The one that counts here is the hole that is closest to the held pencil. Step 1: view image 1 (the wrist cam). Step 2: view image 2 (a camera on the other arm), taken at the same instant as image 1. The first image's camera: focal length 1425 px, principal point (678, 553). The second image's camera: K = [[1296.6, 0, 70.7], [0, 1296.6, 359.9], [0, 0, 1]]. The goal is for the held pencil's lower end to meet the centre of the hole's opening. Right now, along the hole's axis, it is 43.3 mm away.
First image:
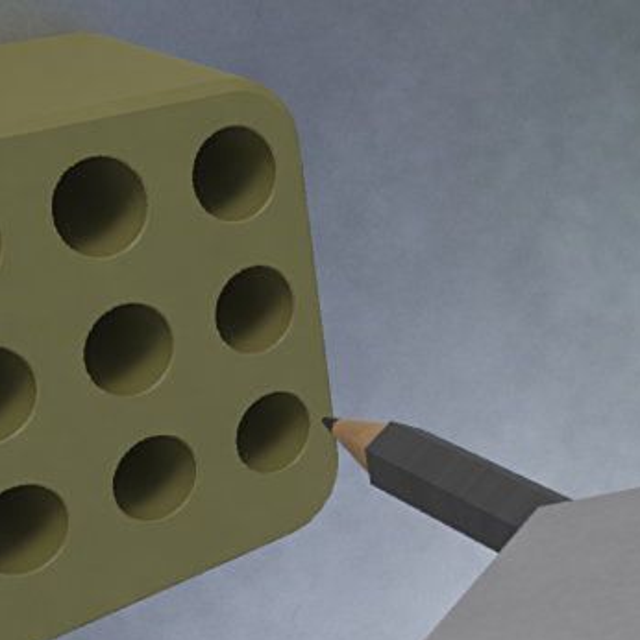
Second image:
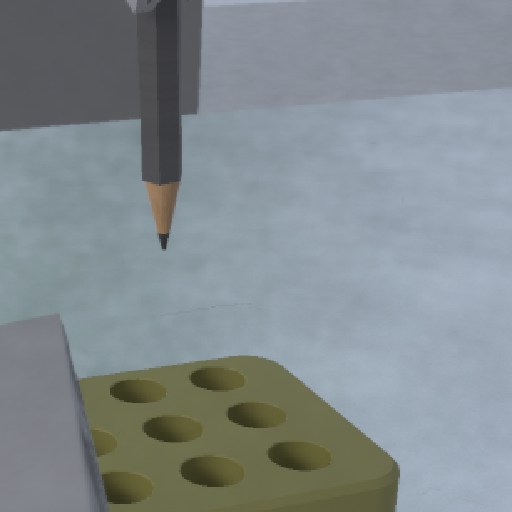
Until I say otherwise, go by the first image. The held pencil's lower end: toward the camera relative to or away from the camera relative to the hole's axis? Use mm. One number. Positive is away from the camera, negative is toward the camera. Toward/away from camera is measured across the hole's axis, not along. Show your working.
The first image: leading end at (325, 420), hole at (130, 350)
The second image: leading end at (163, 249), hole at (173, 427)
Let g be the gap along the axis, d the offset away from the first image's camera, and s the offset downward in the first image
s ≈ -3.9 mm
In the first image it looks 24.6 mm out along the axis: 0.56 g + 0.83 d + 0.01 s = 24.6
In the second image it looks 39.4 mm out along the axis: 0.89 g + 0.43 d - 0.14 s = 39.4
Solving: g = 43.5 mm, d = 0.3 mm
Answer: 0.3
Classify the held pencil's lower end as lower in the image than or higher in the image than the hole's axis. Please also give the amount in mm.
higher, 3.9 mm
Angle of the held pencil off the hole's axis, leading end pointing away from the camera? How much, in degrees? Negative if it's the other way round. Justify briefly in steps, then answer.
If it were straight, the held pencil would be seen about 41° from end-on
It's seen about 33° from end-on
Its rear end leans 41 - 33 = 8° toward the camera, so its leading end points away from the camera
Answer: 8
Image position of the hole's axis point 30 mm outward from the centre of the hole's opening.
(248, 413)
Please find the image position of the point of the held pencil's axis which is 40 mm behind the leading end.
(504, 510)
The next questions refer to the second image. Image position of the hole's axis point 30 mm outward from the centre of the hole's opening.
(177, 308)
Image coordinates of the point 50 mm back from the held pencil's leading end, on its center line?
(159, 26)
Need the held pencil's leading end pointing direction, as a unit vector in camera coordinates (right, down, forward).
[0.06, 0.85, 0.53]
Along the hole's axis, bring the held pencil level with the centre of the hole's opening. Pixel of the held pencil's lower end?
(158, 423)
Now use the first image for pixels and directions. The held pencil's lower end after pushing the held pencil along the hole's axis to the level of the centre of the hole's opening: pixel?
(147, 329)
